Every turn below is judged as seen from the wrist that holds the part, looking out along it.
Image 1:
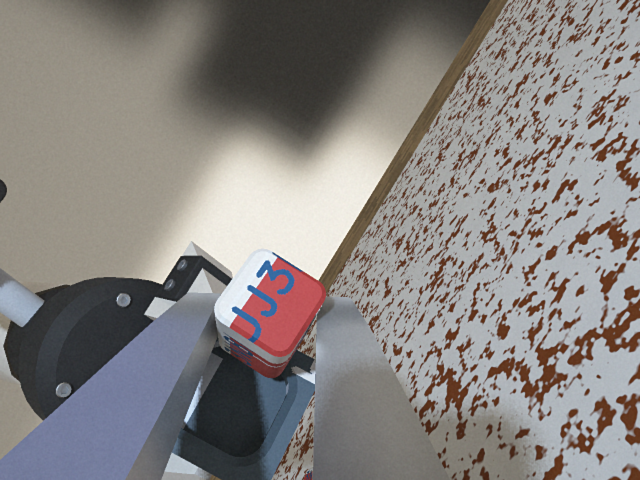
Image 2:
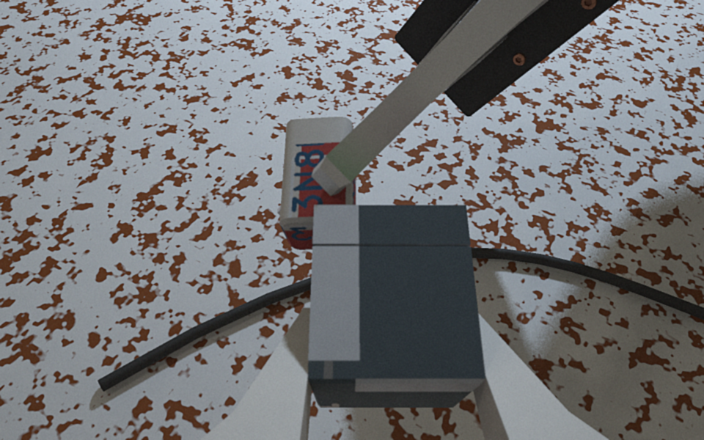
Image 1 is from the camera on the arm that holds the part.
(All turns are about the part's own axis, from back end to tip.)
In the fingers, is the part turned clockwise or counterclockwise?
clockwise
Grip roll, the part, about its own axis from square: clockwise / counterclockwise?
clockwise
